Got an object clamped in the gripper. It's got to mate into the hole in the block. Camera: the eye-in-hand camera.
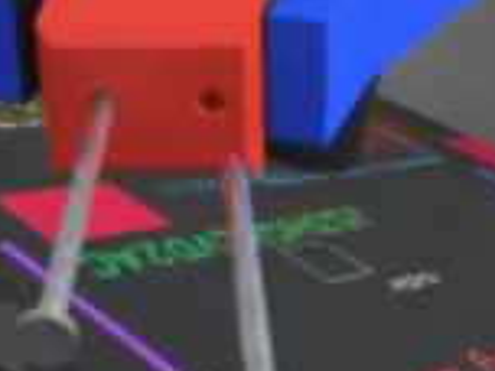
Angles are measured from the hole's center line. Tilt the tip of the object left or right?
Right
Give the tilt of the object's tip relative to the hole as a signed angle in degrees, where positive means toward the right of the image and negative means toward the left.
-6°
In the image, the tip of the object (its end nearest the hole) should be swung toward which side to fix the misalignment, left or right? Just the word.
right
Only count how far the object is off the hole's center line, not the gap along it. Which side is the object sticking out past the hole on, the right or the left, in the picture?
right
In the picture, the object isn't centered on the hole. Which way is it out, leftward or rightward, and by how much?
Rightward, 2.5 mm
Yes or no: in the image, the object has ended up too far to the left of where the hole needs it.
No
